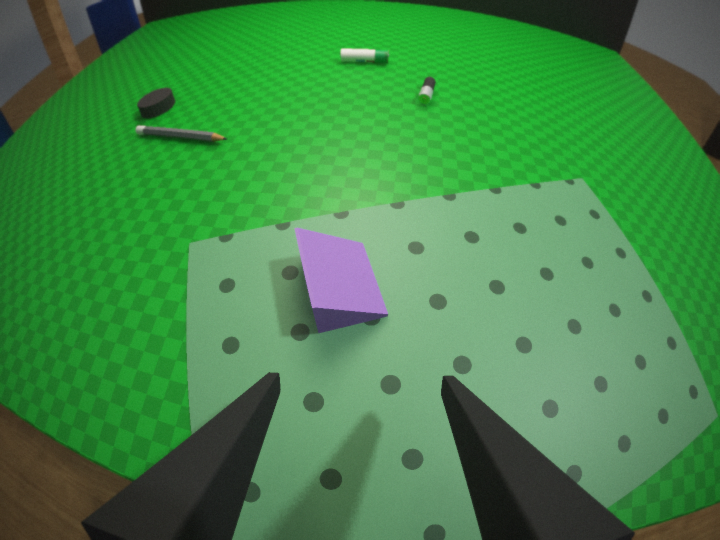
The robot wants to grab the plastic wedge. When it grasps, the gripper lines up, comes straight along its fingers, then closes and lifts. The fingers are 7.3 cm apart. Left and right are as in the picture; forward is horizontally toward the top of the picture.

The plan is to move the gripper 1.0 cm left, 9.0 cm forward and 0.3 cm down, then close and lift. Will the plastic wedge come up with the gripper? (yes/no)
no
